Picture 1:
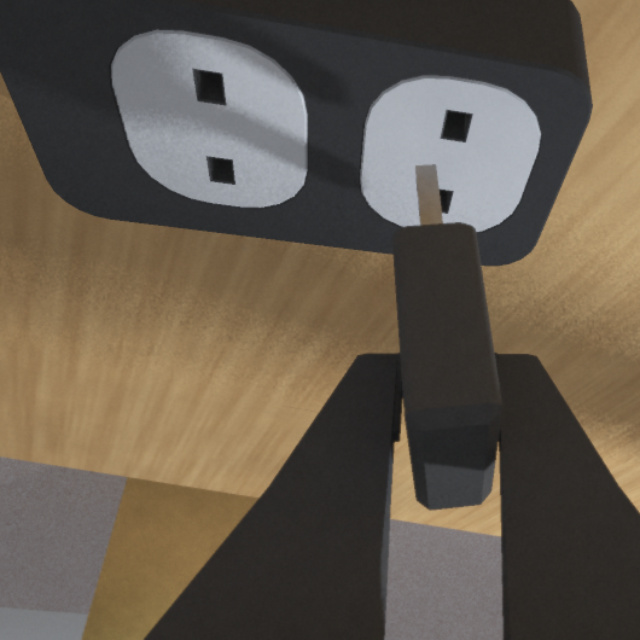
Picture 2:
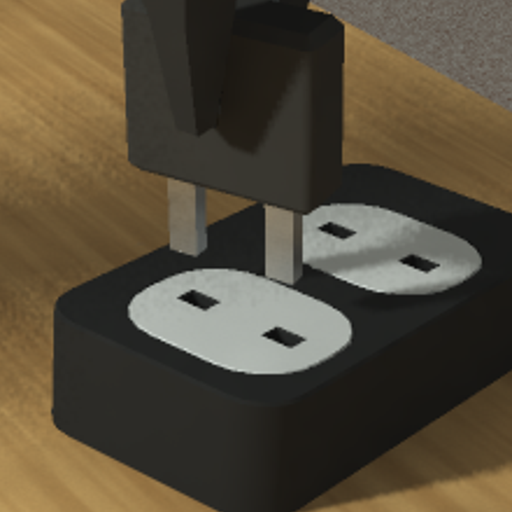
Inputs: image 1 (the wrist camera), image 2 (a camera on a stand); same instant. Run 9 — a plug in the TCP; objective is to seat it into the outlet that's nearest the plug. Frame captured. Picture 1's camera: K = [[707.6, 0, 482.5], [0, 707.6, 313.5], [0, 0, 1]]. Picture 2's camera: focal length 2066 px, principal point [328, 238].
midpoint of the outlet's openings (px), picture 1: [447, 166]
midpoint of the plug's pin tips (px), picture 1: [427, 211]
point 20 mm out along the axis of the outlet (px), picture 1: [444, 239]
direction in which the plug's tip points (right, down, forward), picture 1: [-0.12, -0.84, 0.53]
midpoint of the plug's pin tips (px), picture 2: [235, 263]
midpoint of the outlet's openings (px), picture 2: [240, 318]
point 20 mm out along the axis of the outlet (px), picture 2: [247, 227]
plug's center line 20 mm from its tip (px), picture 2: [234, 176]
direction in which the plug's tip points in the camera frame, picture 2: [-0.01, 0.86, 0.52]
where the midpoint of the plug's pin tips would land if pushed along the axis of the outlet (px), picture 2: [233, 305]
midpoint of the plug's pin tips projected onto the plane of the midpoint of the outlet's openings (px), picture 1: [429, 179]
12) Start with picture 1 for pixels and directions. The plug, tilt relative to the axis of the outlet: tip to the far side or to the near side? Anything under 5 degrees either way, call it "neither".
neither
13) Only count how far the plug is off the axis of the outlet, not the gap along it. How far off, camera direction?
4 mm too far from the camera.
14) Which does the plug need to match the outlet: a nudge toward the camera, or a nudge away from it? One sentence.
It needs a nudge toward the camera.
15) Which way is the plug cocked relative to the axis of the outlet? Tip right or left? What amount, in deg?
7 degrees left
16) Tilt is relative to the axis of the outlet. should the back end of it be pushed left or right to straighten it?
left
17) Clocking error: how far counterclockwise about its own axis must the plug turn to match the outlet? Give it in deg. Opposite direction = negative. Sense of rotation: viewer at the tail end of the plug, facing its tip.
-10
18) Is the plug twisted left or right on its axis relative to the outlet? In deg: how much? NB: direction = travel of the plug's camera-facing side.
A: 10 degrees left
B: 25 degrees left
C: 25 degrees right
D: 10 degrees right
A
